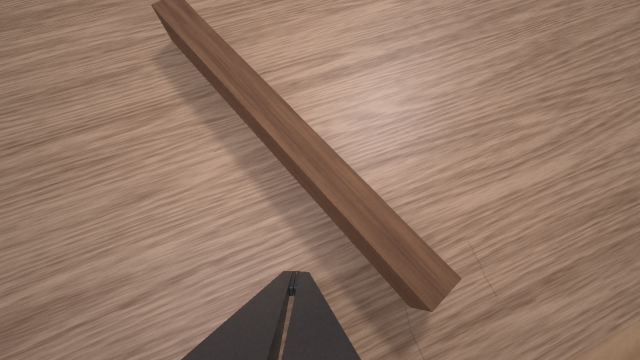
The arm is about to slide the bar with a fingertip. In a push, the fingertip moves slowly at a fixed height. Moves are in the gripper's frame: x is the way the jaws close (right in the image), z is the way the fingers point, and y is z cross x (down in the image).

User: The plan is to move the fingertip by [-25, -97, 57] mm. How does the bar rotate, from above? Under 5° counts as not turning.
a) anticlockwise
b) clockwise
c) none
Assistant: c

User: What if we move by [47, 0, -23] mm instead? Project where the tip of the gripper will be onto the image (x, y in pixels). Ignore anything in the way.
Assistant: [404, 307]

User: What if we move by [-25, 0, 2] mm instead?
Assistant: [247, 270]
